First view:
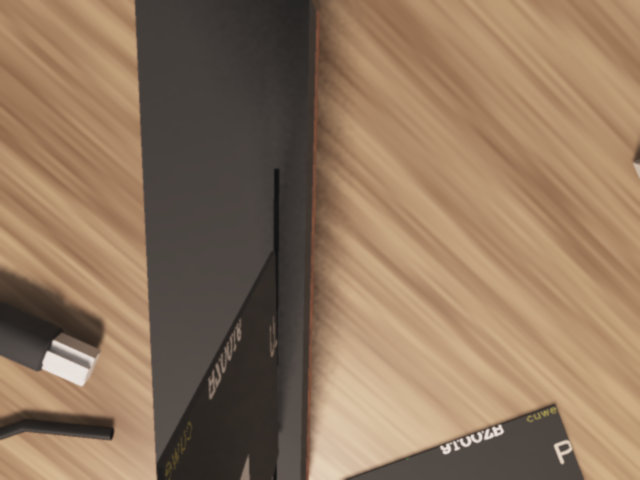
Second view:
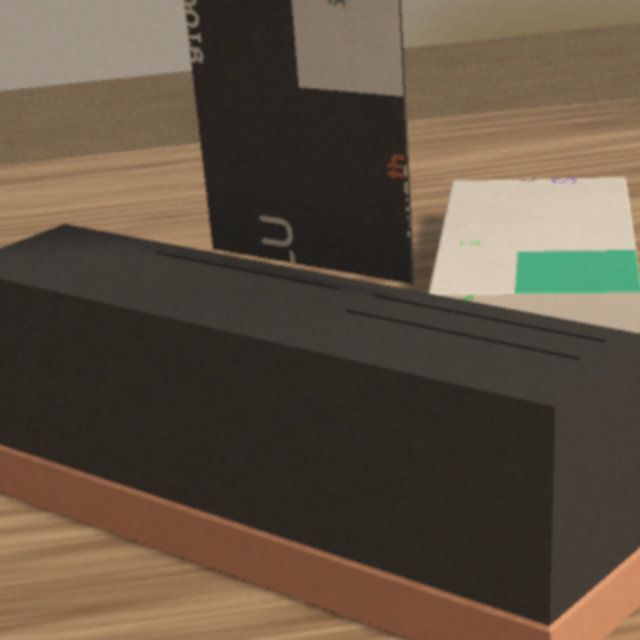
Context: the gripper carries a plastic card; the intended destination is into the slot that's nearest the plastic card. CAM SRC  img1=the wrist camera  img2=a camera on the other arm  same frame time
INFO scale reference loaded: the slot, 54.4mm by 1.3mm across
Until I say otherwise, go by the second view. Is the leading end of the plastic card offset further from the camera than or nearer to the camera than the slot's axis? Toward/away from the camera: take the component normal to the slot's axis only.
nearer

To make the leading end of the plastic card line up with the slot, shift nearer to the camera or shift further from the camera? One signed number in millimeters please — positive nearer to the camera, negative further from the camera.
-11.8

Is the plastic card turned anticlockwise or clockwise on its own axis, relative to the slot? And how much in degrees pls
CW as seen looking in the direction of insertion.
anticlockwise, 1 deg

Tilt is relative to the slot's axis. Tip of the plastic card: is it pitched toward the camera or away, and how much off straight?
Away, 2°

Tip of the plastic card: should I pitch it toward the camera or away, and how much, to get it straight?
Toward, 2°
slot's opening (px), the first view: [275, 279]
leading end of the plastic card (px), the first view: [275, 356]
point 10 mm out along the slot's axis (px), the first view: [271, 292]
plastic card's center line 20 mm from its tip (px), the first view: [262, 396]
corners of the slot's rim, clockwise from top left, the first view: [273, 172], [279, 172], [277, 376], [272, 376]
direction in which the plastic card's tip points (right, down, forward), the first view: [0.08, -0.26, 0.96]
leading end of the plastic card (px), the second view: [308, 265]
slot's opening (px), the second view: [242, 269]
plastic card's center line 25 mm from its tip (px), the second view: [299, 153]
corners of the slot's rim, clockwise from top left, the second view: [156, 254], [160, 252], [337, 287], [333, 289]
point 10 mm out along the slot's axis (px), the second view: [239, 227]
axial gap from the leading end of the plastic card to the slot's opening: 3.8 mm
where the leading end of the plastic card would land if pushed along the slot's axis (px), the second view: [309, 282]
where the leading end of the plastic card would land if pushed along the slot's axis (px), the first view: [276, 350]

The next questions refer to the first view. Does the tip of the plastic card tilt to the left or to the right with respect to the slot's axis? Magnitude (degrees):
right, 3 deg

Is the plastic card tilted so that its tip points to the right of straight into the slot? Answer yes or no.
yes
